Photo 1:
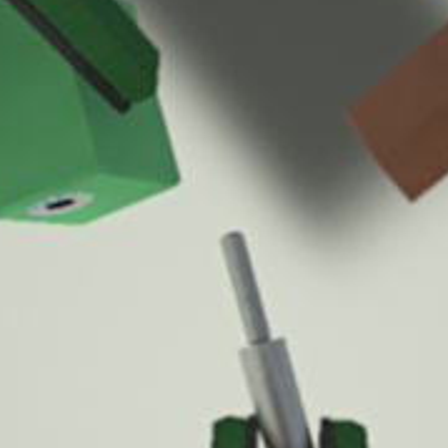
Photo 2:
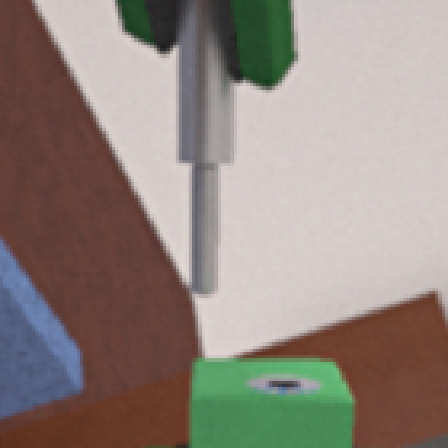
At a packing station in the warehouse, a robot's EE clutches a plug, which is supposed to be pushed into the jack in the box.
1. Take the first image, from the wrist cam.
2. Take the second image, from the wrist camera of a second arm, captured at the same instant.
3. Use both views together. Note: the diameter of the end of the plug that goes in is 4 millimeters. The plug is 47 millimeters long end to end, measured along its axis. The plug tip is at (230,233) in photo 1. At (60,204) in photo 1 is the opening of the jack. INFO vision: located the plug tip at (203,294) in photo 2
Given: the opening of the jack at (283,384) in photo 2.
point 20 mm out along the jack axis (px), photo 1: (101,348)
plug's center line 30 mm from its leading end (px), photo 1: (280,416)
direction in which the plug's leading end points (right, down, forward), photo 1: [-0.27, -0.96, -0.03]
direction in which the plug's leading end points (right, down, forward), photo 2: [-0.02, 0.95, 0.31]
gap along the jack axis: 6 mm
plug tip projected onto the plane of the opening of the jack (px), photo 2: (202,338)
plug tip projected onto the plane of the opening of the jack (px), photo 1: (219,194)
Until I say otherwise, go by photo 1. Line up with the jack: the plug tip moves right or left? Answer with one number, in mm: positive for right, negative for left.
-23
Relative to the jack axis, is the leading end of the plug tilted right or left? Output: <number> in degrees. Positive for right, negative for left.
0.0
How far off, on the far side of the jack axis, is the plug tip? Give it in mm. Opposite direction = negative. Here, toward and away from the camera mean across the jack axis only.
20
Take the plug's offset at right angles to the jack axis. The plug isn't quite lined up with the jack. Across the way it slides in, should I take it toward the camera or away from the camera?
toward
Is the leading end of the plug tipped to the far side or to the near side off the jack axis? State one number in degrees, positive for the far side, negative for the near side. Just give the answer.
0.0
